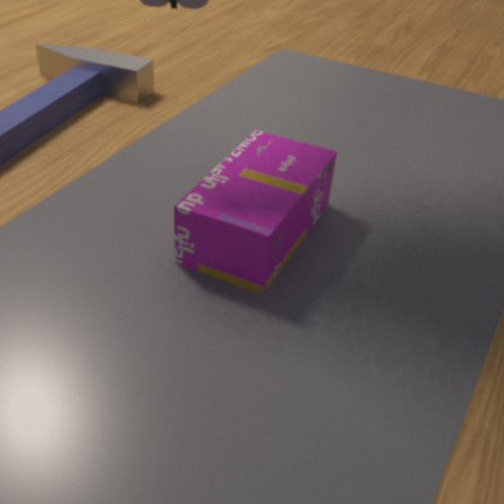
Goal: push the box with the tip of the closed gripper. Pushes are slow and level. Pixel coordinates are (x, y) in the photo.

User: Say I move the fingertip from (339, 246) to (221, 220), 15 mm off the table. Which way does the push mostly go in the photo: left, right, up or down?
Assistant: left

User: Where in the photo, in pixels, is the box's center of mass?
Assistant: (259, 204)

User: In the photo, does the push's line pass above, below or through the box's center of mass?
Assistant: Below it

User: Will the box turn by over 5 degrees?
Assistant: Yes.
